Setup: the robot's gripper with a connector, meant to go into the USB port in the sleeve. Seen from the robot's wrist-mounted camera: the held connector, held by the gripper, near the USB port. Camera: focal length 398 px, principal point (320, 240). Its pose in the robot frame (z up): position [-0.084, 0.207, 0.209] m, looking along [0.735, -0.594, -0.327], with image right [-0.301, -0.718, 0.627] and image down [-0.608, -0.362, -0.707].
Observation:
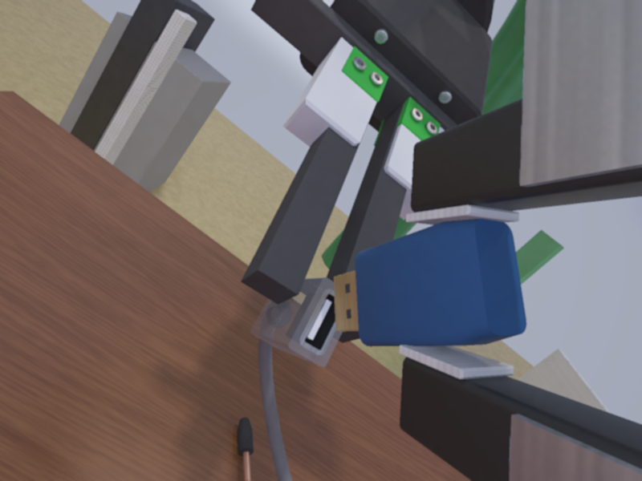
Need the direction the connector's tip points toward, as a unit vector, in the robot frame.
[0.63, -0.24, -0.74]
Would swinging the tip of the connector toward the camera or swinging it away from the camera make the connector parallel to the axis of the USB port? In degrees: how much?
Away, 2.9°
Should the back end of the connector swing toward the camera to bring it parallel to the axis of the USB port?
Yes
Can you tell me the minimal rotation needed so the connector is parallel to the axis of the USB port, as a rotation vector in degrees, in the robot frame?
[-3, -8, 0]
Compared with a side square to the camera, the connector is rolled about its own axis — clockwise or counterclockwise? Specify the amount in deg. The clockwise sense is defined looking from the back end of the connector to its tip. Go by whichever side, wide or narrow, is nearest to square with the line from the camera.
Clockwise, 9.3°
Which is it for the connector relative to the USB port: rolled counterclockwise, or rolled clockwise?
Counterclockwise
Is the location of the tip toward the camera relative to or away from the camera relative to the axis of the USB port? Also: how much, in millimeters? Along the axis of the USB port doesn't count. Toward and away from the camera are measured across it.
Away, 2.0 mm
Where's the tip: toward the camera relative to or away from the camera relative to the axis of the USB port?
Away
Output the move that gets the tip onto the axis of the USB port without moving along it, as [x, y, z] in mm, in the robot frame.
[-2.9, 1.2, -3.7]
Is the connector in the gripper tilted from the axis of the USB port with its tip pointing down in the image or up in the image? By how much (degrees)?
Down, 7.7°
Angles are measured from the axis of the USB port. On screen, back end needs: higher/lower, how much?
Lower, 7.7°
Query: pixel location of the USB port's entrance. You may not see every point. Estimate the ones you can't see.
(324, 321)
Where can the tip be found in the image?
(342, 303)
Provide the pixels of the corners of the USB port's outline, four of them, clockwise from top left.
(328, 292), (344, 303), (320, 351), (303, 341)
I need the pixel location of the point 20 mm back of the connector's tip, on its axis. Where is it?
(401, 293)
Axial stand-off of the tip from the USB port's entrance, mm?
4.2 mm
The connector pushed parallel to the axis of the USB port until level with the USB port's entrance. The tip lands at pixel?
(334, 303)
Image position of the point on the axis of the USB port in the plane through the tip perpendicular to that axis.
(332, 323)
